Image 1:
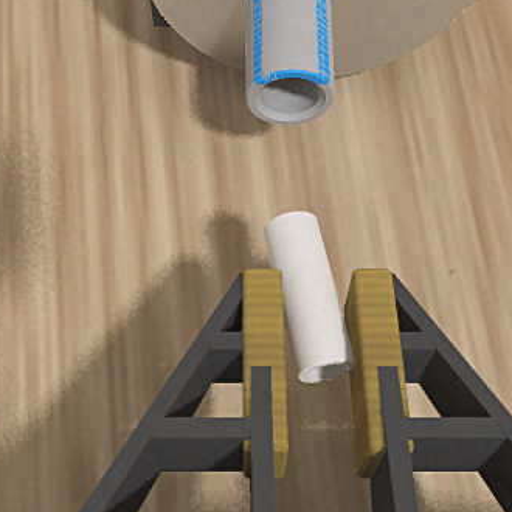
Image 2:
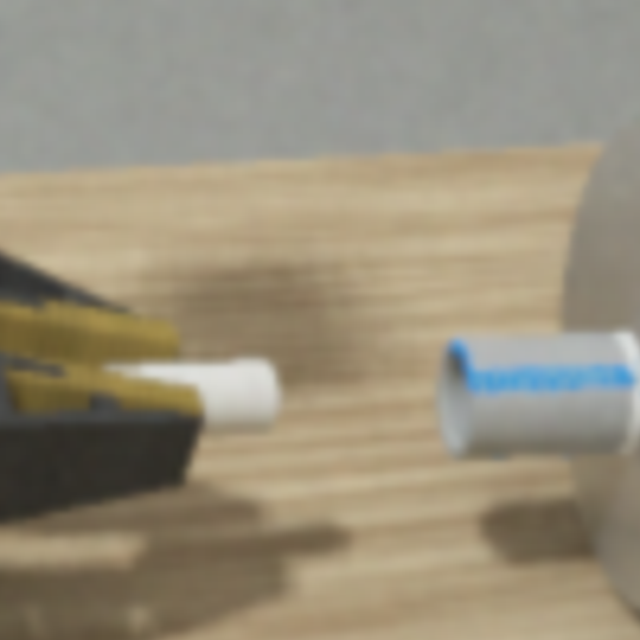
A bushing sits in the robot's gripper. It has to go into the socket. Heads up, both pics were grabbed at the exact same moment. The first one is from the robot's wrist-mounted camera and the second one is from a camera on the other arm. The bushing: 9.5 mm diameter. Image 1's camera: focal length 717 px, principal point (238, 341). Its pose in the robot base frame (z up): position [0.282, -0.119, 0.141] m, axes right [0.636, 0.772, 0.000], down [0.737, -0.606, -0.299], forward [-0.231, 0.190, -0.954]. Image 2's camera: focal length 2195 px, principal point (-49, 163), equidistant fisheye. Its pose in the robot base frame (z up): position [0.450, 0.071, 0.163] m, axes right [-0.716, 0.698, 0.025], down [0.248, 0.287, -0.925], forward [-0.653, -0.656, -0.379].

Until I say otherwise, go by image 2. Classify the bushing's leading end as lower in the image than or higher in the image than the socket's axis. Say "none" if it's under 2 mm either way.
none
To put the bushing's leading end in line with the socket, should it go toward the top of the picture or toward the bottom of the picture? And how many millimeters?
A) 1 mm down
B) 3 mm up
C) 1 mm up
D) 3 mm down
A
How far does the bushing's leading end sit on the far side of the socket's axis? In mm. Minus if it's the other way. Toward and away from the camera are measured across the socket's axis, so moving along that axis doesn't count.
0
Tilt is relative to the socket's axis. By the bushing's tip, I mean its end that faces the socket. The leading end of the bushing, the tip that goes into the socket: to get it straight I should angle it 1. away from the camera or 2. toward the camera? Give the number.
2
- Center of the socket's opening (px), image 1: (290, 100)
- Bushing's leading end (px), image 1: (290, 227)
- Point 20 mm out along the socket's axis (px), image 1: (292, 197)
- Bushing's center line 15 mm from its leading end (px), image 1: (309, 304)
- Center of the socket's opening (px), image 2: (453, 399)
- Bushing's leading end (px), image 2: (262, 398)
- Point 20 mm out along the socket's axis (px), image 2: (308, 404)
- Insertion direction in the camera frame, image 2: [1.00, -0.01, 0.09]
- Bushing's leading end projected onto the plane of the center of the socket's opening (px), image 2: (453, 392)
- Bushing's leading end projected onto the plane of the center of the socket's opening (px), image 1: (287, 97)
